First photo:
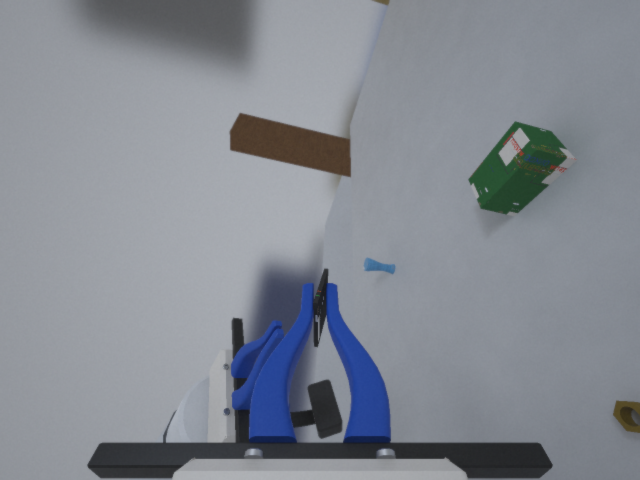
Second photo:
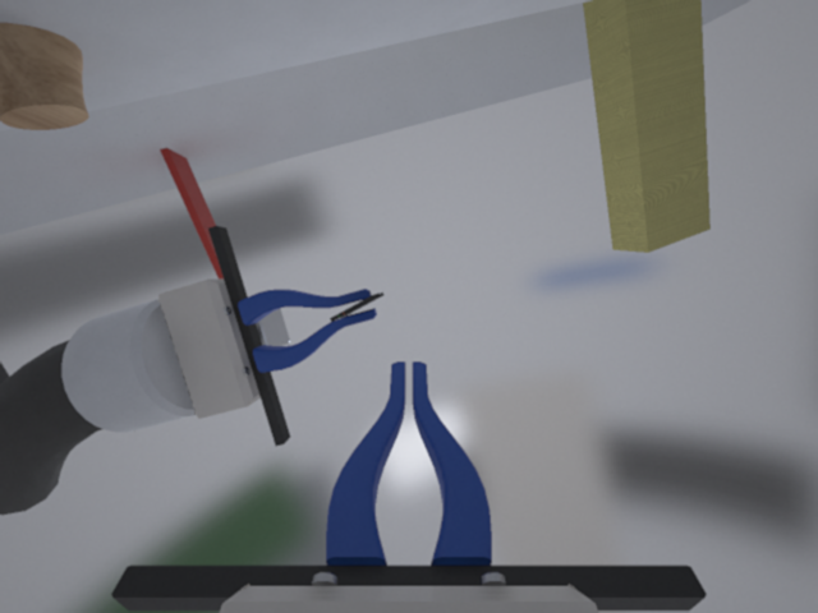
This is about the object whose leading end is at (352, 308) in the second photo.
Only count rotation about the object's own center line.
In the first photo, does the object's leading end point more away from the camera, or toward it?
Away
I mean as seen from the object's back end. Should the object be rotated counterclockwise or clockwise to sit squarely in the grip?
Counterclockwise
